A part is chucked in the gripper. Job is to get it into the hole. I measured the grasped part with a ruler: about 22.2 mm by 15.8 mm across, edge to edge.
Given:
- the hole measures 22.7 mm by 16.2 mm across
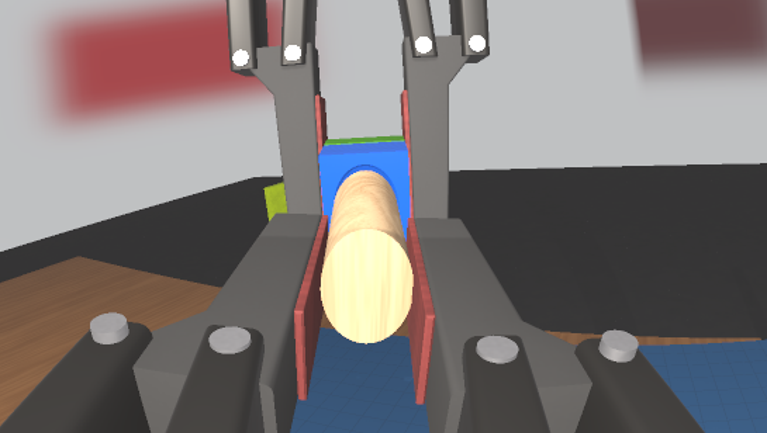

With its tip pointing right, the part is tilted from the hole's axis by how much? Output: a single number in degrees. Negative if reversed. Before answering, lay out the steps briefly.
Tip at [365, 214]
30 mm back along its center line: [366, 269]
If it were straight, that would be at [362, 269]
The difference has a component of 4.0 px right
At about 5.46 px/mm, that's 4.0 / 5.46 = 0.7 mm
Its tail end leans asin(0.7 / 30) = 1° that way, so its tip points left
So: -1
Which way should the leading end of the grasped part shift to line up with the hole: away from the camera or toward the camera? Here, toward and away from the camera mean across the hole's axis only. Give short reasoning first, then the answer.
Tip at [365, 214], hole at [366, 207]
Gap along the axis ≈ 12.2 mm
Pushed straight in, it lands at [366, 199]
Its miss has a component of 8.1 px toward the camera
Scale that way ≈ 3.57 px/mm
Offset = 8.1 / 3.57 = 2.3 mm
So: away
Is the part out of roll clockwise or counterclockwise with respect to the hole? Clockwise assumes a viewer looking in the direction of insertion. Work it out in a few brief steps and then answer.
Across its tip, its midline runs from [333, 214] to [397, 215]
Matched to the hole, that would run from [333, 216] to [397, 213]
So it's rolled about 4° clockwise
So: clockwise
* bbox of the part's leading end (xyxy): [333, 170, 397, 256]
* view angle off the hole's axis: 19°
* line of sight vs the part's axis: 20°
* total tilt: 1°
